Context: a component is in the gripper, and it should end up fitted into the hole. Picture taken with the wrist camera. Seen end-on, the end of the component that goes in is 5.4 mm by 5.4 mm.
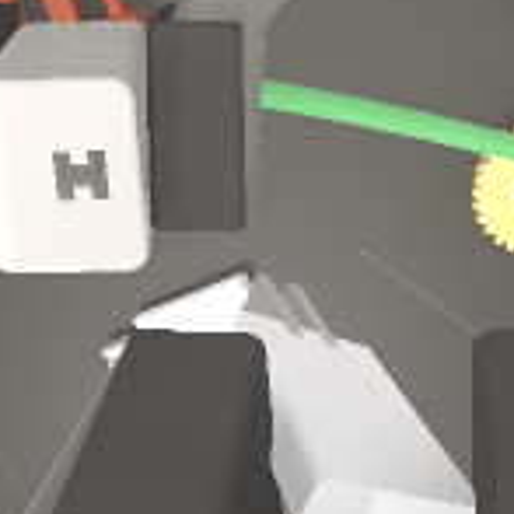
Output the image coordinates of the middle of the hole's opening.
(81, 175)
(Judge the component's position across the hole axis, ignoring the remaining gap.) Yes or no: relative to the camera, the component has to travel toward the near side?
Yes
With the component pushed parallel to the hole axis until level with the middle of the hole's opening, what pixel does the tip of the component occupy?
(269, 296)
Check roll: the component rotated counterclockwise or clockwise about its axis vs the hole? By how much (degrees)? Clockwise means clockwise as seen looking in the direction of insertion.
27° clockwise
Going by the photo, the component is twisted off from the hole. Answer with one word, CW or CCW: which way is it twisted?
CW
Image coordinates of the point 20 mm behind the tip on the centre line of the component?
(312, 377)
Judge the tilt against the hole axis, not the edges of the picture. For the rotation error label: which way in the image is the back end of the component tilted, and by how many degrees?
Right, 9°
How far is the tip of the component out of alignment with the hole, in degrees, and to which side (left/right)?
9 degrees, left
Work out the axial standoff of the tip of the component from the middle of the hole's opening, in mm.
0.8
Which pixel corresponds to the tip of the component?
(269, 300)
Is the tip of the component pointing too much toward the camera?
No
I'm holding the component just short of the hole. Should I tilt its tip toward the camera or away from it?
Toward the camera.
